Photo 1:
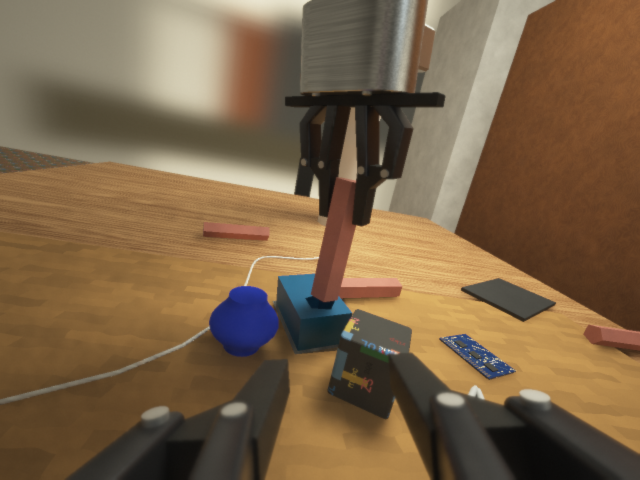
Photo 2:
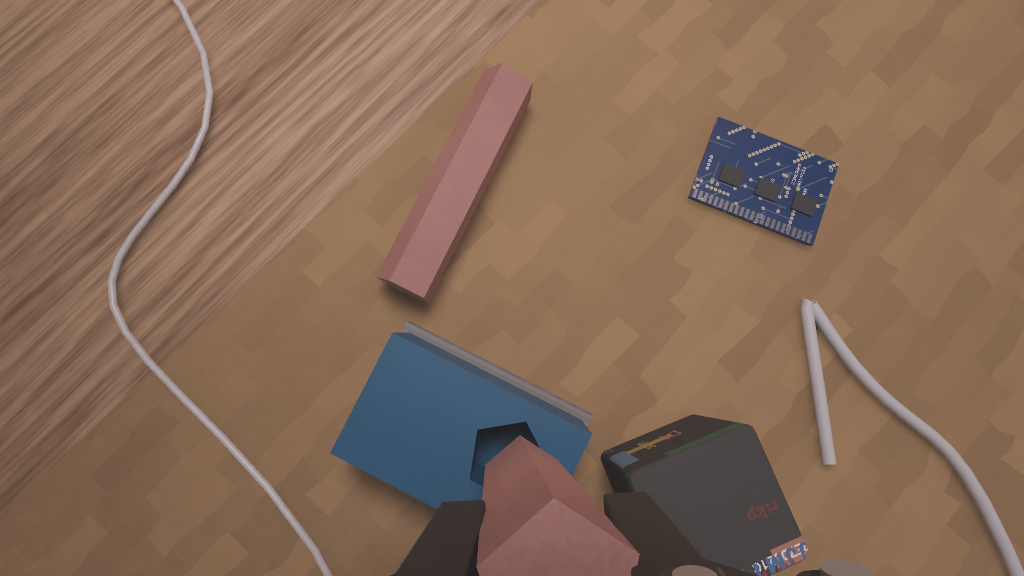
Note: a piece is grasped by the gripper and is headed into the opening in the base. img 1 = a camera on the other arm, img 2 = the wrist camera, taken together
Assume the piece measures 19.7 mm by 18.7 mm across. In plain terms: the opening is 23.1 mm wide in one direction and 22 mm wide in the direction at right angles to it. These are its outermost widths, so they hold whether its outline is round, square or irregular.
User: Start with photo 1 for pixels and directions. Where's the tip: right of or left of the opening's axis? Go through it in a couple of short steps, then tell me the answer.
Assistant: Tip at (324,295), opening at (320,301)
Gap along the axis ≈ 8.1 mm
Pushed straight in, it lands at (322,305)
Its miss has a component of 2.8 px right
Scale that way ≈ 1.35 px/mm
Offset = 2.8 / 1.35 = 2.1 mm
=> Right

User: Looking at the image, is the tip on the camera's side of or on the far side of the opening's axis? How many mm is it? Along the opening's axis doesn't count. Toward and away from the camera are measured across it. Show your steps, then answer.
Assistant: Photo 1: tip at (324,295), opening at (320,301)
Photo 2: tip at (522,474), opening at (507,459)
Let g be the gap along the axis, d the offset away from photo 1's camera, and s the offset to the right in photo 1
s ≈ 2.1 mm
In photo 1 it looks 4.9 mm out along the axis: 0.86 g + 0.5 d = 4.9
In photo 2 it looks 3.4 mm out along the axis: 0.23 g - 0.71 d - 0.66 s = 3.4
Solving: g = 8.1 mm, d = -4.1 mm
=> Camera's side, 4.1 mm

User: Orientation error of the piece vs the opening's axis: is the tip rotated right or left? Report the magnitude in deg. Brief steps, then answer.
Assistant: Tip at (324,295)
50 mm back along its center line: (339,229)
If it were straight, that would be at (332,229)
The difference has a component of 7.1 px right
At about 1.49 px/mm, that's 7.1 / 1.49 = 4.8 mm
Its rear end leans asin(4.8 / 50) = 6° that way, so its tip points left
=> Left, 6°

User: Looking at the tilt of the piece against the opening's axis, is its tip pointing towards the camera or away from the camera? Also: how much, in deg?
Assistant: Towards, 3°
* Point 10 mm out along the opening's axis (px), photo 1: (322,289)
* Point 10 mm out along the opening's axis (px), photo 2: (506,468)
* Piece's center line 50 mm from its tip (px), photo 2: (537,519)
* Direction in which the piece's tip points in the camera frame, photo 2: [-0.04, 0.18, 0.98]
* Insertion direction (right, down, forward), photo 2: [0.01, 0.08, 1.00]
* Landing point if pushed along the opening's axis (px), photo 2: (521,467)

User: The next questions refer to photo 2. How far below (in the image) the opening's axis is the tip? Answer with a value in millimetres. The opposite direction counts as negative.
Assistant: 2.0
